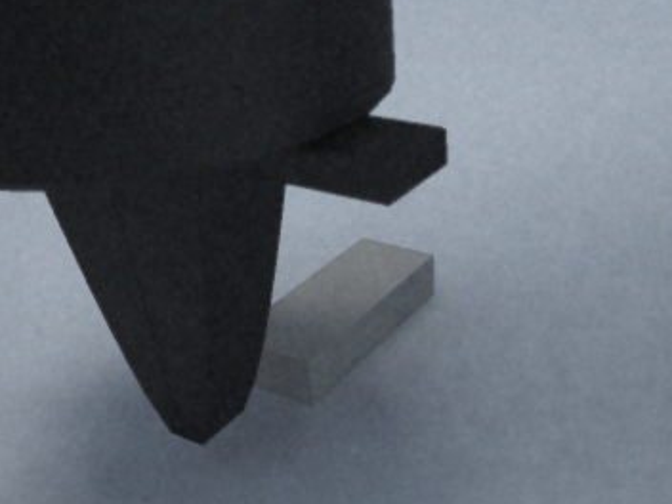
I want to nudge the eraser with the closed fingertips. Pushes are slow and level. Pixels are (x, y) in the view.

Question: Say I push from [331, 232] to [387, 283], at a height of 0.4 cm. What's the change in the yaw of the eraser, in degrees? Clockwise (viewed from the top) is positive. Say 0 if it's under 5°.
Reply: 31
